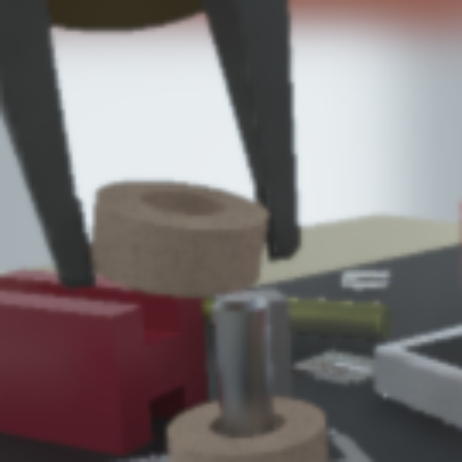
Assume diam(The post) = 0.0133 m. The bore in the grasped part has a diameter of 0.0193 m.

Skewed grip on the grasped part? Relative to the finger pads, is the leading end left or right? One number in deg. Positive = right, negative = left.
-10

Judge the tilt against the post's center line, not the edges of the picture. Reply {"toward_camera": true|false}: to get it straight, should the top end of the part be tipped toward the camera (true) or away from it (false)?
{"toward_camera": false}

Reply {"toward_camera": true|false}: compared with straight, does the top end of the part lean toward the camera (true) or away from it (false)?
{"toward_camera": true}

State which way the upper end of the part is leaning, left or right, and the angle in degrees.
Right, 10 degrees

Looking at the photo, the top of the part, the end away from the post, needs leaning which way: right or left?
left

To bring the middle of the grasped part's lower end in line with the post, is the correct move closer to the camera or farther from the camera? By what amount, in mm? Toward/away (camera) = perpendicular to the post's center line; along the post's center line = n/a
Can't tell exactly from this view: probably between 2.0 mm closer and 14.0 mm farther. I'd look again from closer, or from another side.

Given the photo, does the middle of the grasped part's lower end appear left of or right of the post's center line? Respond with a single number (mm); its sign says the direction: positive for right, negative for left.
-14.8

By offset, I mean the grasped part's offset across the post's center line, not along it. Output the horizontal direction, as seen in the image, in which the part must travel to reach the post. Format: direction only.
right

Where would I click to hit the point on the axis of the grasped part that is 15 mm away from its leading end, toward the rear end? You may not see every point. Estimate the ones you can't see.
(183, 205)

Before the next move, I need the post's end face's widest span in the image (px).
38 px

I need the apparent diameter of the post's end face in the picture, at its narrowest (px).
8 px

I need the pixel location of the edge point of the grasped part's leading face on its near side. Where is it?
(172, 296)

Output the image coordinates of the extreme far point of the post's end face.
(239, 292)

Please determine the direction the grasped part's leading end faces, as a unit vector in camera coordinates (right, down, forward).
[-0.18, 0.93, 0.31]

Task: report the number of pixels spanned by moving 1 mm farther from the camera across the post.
0.9

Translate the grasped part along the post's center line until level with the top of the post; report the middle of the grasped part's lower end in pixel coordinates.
(178, 303)

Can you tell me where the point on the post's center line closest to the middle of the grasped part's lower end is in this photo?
(238, 261)

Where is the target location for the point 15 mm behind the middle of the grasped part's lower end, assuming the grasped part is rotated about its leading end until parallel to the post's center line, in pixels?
(171, 203)
